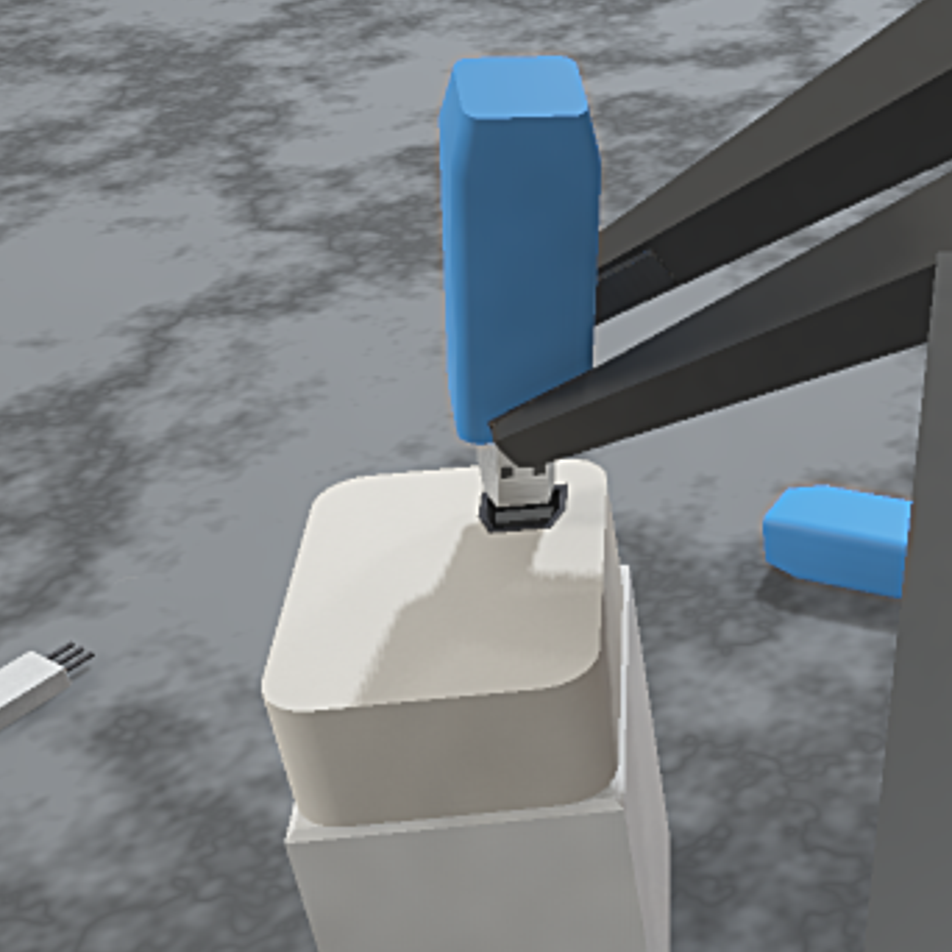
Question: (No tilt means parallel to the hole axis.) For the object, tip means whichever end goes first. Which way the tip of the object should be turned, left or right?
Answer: It should be turned to the right.
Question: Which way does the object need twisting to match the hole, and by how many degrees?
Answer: Clockwise, 11°
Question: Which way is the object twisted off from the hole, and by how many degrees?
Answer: Counterclockwise, 11°
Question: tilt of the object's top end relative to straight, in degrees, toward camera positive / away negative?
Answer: +17°
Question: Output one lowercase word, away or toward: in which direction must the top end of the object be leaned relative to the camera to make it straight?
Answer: away
